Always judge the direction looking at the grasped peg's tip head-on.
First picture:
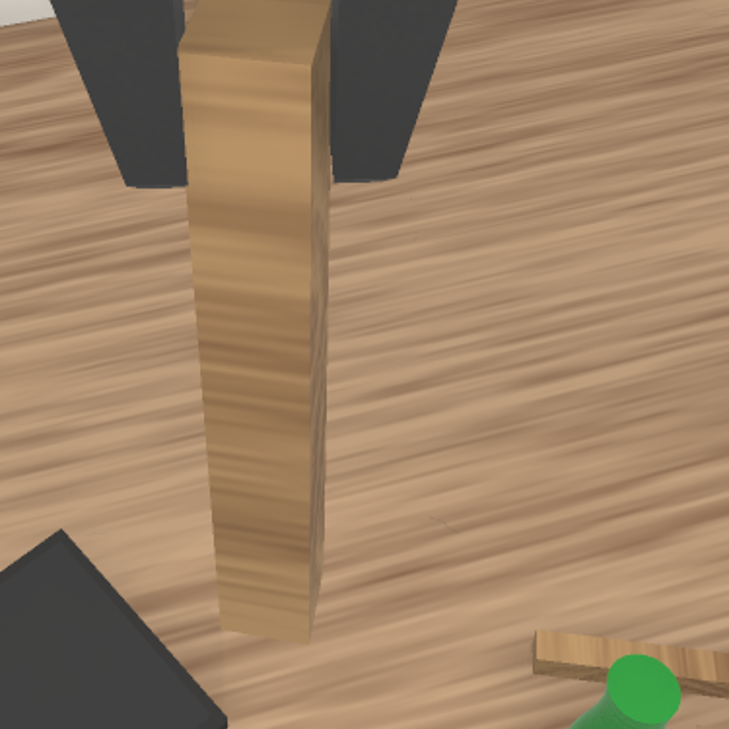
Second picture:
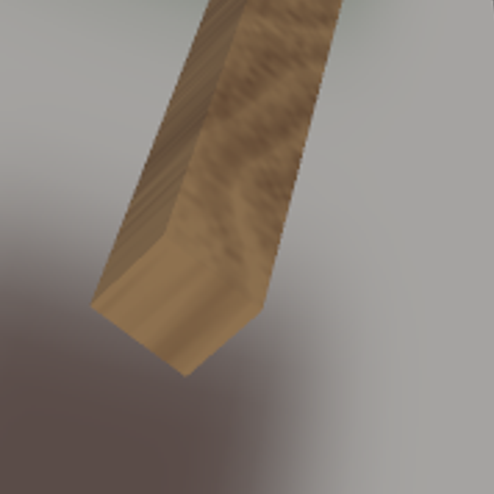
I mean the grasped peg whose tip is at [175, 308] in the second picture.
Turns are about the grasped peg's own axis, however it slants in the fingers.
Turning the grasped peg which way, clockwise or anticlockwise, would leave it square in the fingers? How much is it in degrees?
clockwise, 13°
